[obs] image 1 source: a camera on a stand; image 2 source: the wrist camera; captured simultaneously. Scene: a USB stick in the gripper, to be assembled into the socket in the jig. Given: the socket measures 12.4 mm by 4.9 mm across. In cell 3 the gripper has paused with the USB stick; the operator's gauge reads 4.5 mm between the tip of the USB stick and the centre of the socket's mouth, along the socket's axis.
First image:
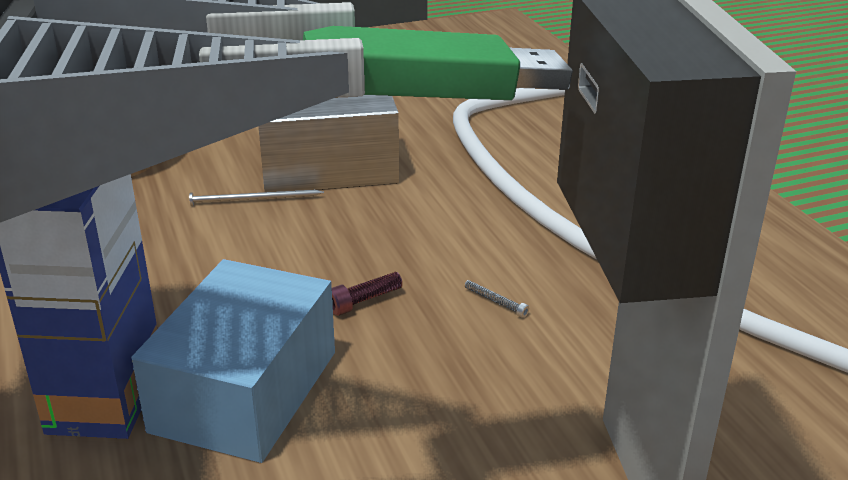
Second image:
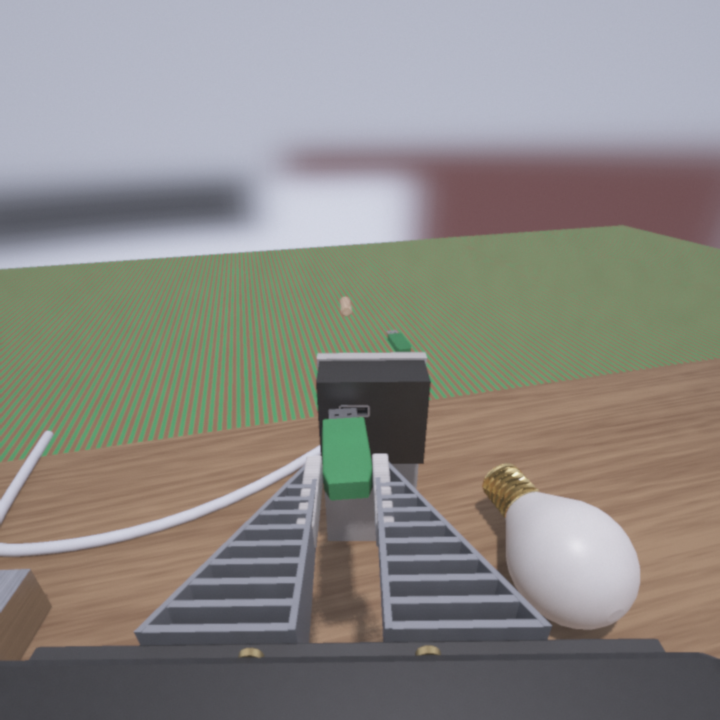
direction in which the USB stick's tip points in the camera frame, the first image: [0.97, 0.00, 0.24]
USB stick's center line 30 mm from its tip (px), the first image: (421, 63)
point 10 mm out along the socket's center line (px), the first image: (540, 90)
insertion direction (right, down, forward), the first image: [0.99, -0.07, 0.12]

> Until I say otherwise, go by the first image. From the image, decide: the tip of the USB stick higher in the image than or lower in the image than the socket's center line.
higher

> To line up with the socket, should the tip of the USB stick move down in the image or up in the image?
down
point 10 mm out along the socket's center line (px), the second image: (354, 424)

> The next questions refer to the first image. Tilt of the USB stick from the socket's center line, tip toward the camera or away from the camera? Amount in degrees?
away, 6 deg

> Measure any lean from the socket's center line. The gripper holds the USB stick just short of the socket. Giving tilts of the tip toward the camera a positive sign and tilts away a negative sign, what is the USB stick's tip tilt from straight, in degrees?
-6°
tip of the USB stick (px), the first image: (561, 69)
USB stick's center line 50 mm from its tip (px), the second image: (348, 484)
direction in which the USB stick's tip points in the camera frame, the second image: [-0.06, -0.37, 0.93]
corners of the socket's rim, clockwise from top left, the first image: (581, 65), (597, 88), (595, 111), (579, 87)
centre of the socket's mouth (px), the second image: (354, 411)

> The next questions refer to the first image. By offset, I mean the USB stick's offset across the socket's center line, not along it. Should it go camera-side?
Yes.

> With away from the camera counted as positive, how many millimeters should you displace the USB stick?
-4 mm
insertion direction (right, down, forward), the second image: [0.01, -0.48, 0.87]
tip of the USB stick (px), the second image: (342, 413)
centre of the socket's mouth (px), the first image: (588, 88)
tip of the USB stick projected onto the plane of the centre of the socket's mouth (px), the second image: (342, 407)

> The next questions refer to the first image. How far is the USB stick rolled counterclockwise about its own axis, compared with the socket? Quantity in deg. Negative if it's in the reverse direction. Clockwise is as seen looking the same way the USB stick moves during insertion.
+1

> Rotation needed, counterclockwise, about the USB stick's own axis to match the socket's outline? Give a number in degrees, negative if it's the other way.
-1
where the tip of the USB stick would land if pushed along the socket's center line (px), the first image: (582, 68)
